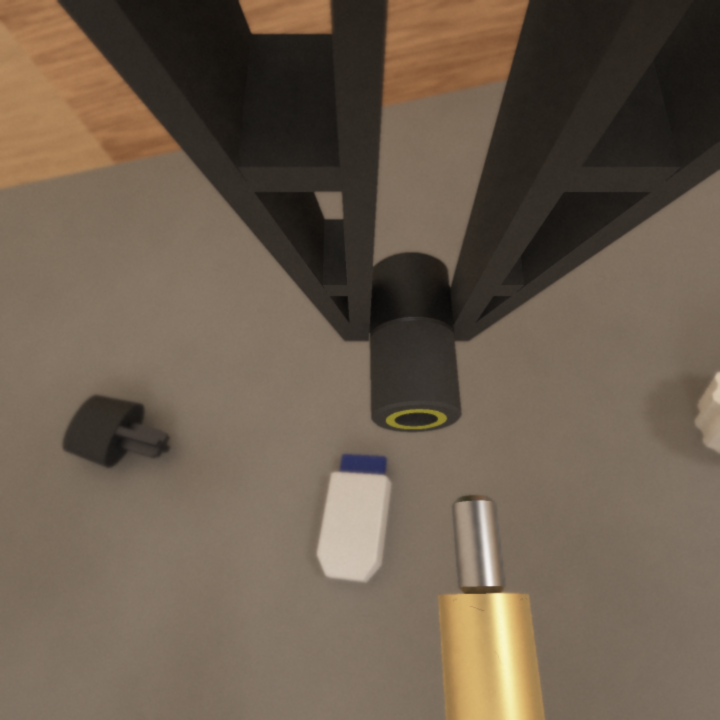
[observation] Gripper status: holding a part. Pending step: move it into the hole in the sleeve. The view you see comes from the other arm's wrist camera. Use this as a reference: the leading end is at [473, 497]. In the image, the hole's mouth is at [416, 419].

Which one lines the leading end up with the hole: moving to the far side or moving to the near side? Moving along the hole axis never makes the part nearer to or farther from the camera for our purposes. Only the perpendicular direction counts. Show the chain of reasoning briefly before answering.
Leading end at [473, 497], hole at [416, 419]
Gap along the axis ≈ 11.1 mm
Pushed straight in, it lands at [465, 413]
Its miss has a component of 3.2 px to the near side
Scale that way ≈ 2.4 px/mm
Offset = 3.2 / 2.4 = 1.3 mm
Answer: far side
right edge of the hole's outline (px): [438, 418]
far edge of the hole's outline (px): [417, 426]
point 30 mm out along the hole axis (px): [429, 672]
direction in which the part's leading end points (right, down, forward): [-0.01, -0.90, 0.43]
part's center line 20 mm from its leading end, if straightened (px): [491, 685]
